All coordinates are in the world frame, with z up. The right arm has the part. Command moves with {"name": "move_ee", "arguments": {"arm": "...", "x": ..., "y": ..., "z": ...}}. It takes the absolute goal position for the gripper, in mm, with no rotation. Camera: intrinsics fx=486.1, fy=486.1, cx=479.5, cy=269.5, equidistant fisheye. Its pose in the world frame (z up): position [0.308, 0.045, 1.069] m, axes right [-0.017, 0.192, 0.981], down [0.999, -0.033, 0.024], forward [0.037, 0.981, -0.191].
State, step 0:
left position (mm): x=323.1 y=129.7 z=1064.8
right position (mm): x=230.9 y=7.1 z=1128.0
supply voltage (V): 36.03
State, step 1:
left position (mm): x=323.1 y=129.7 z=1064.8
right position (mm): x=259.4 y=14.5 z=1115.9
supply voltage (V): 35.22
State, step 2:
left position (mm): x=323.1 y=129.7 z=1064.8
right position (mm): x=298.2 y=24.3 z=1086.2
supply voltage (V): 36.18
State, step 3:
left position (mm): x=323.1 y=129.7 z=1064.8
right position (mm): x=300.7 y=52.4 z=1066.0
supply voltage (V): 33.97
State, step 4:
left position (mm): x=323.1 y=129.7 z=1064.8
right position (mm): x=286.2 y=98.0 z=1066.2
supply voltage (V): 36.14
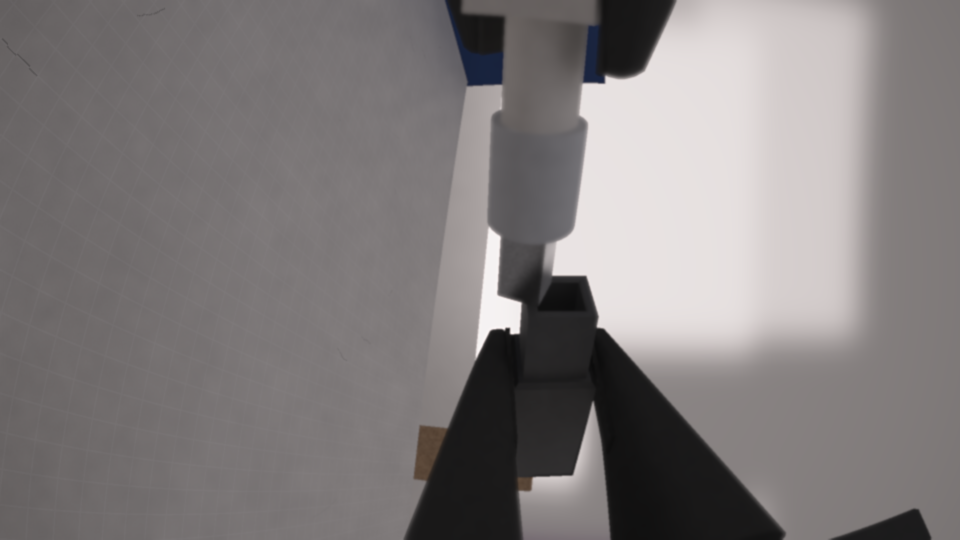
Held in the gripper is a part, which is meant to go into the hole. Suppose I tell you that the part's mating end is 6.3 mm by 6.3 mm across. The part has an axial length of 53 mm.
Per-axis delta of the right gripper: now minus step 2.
x=-12.0 y=73.7 z=-20.0
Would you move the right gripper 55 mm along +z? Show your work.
Now at x=286.2 y=98.0 z=1066.2
Move by x=0.0 y=0.0 z=55.0
x: 286.2 + 0.0 = 286.2
y: 98.0 + 0.0 = 98.0
z: 1066.2 + 55.0 = 1121.2
Final answer: {"name": "move_ee", "arguments": {"arm": "right", "x": 286.2, "y": 98.0, "z": 1121.2}}
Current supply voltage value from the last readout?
36.14 V
